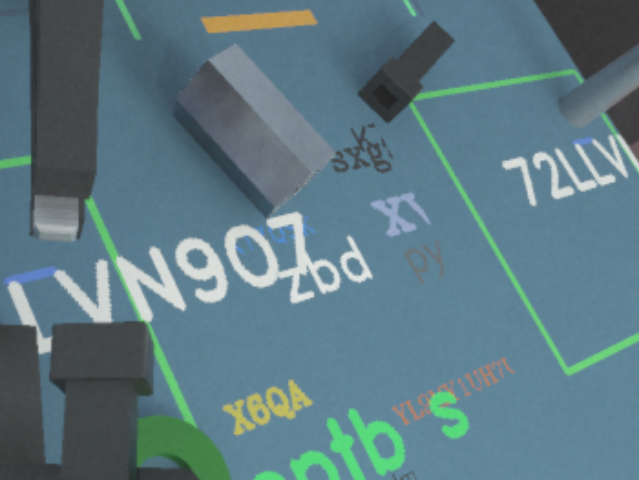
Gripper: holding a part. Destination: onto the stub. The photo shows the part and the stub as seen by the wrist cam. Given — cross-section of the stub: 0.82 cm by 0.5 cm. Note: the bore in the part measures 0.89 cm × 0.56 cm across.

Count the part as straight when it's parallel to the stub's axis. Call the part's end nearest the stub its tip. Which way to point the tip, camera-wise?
Away from the camera.
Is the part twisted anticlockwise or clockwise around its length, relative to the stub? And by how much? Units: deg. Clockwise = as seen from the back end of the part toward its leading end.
Anticlockwise, 19 degrees
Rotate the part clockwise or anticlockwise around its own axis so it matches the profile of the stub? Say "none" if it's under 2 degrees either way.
Clockwise
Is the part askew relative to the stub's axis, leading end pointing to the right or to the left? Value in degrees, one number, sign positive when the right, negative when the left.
+2
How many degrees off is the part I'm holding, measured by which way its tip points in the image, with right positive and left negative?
2°
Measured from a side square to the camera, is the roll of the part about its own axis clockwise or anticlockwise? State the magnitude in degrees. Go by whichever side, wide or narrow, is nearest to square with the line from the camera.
Anticlockwise, 11 degrees
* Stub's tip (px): (55, 237)
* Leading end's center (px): (105, 334)
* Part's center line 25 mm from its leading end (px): (100, 469)
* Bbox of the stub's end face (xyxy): [38, 231, 72, 241]
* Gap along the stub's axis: 19.6 mm
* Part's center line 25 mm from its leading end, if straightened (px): (106, 468)
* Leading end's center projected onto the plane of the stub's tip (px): (104, 240)
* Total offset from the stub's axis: 9.5 mm
